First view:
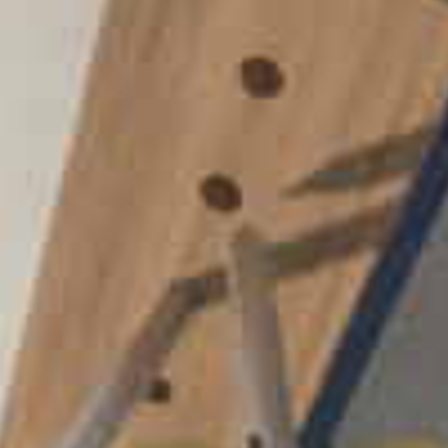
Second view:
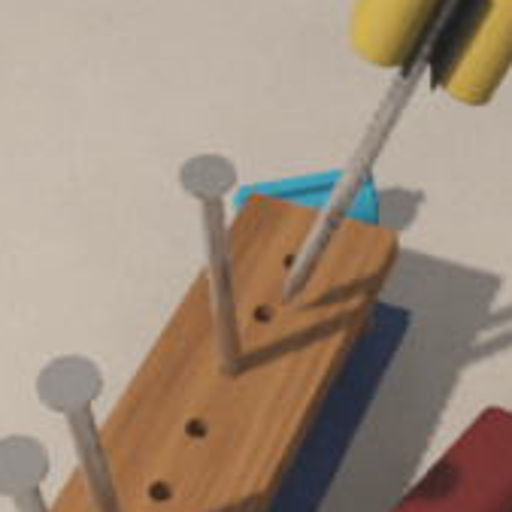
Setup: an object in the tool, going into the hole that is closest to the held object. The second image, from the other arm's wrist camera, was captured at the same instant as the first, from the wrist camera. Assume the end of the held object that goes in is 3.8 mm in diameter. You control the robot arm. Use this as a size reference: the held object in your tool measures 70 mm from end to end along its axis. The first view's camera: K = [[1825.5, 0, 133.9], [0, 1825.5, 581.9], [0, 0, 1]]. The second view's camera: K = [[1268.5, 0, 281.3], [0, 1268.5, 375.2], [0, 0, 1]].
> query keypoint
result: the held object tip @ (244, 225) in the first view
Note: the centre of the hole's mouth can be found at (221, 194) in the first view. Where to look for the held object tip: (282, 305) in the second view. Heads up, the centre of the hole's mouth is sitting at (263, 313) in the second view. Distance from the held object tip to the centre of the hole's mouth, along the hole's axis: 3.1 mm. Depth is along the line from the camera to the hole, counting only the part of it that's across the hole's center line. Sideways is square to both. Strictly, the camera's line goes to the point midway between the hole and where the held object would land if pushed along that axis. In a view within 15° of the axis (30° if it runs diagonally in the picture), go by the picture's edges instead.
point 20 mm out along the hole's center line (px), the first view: (131, 322)
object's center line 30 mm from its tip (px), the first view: (263, 386)
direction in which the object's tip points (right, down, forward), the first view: [0.00, -0.57, 0.82]
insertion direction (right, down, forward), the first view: [0.41, -0.67, 0.62]
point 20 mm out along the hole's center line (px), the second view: (256, 235)
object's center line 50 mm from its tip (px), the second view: (411, 71)
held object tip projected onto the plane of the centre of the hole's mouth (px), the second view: (283, 317)
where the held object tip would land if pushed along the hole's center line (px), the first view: (257, 206)
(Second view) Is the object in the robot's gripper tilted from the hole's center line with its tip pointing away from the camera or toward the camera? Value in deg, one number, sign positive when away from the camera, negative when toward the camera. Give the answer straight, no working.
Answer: -8
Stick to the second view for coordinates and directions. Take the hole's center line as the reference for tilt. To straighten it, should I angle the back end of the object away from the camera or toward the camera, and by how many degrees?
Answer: Toward the camera, 8 degrees
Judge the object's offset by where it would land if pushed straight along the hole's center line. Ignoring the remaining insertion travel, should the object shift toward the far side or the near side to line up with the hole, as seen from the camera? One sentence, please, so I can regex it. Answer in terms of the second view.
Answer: It should shift toward the far side.
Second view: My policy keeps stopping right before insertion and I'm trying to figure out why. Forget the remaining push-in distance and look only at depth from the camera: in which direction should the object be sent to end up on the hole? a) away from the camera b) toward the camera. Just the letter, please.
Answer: a
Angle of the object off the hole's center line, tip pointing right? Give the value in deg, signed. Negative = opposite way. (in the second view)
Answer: -26
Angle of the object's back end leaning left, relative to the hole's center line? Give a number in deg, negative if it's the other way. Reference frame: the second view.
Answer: -26
